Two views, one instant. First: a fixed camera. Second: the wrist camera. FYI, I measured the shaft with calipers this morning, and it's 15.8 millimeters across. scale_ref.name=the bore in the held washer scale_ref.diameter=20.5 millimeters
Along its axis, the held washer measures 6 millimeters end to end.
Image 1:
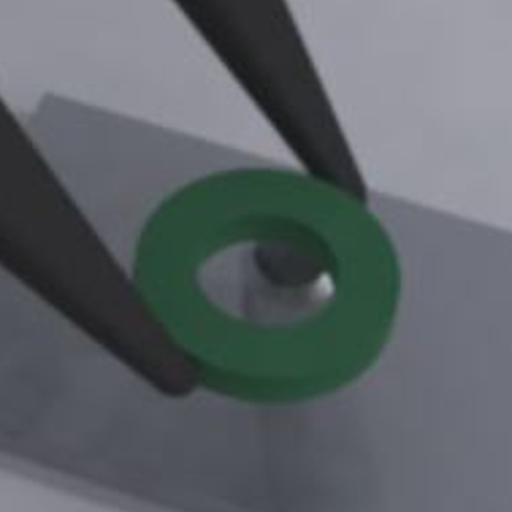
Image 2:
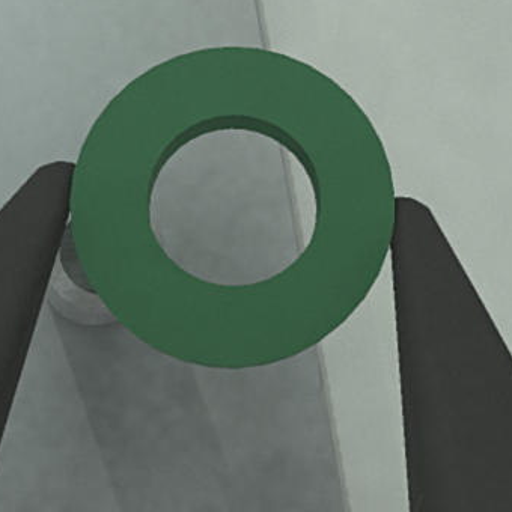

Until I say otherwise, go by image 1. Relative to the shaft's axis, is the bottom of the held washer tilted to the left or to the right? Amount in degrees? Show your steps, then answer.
Bottom at (264, 296)
10 mm back along its center line: (269, 251)
If it were straight, that would be at (263, 258)
The difference has a component of 6.6 px to the right
At about 7.1 px/mm, that's 6.6 / 7.1 = 0.9 mm
Its tail end leans asin(0.9 / 10) = 5° that way, so its bottom points to the left
=> 5 degrees left
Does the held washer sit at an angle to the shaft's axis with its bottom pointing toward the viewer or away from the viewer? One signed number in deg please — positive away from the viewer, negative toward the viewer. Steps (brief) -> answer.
Bottom at (264, 296)
10 mm back along its center line: (269, 251)
If it were straight, that would be at (263, 258)
The difference has a component of 7.8 px away from the viewer
At about 6.05 px/mm, that's 7.8 / 6.05 = 1.3 mm
Its tail end leans asin(1.3 / 10) = 7° that way, so its bottom points toward the viewer
=> -7
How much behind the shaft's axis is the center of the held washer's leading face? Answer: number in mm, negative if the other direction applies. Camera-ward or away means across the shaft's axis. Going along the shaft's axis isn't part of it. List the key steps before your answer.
Bottom at (264, 296), shaft at (292, 254)
Gap along the axis ≈ 11.5 mm
Pushed straight on, it lands at (264, 338)
Its miss has a component of 83.5 px toward the viewer
Scale that way ≈ 5.81 px/mm
Offset = 83.5 / 5.81 = 14.4 mm
=> -14.4
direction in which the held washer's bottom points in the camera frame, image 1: [-0.07, 0.75, 0.66]
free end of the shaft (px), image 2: (105, 248)
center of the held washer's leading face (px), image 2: (233, 208)
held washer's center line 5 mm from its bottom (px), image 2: (234, 200)
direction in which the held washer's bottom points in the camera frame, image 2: [-0.08, 0.33, 0.94]
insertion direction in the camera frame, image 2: [-0.24, 0.30, 0.92]
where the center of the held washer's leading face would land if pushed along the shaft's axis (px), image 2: (217, 225)
